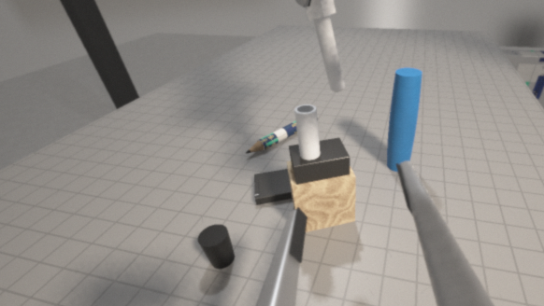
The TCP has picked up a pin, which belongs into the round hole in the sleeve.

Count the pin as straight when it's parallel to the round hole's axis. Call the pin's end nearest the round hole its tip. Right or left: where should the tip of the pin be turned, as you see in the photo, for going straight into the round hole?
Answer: left
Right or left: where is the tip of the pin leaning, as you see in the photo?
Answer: right
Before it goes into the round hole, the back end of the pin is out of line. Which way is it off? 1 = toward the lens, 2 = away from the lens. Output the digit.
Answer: 2
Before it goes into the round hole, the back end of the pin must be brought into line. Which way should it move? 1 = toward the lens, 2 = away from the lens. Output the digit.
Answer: 1
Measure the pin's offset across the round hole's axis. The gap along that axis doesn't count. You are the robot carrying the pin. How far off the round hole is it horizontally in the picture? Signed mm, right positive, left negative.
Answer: +24 mm
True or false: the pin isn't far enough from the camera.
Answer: True
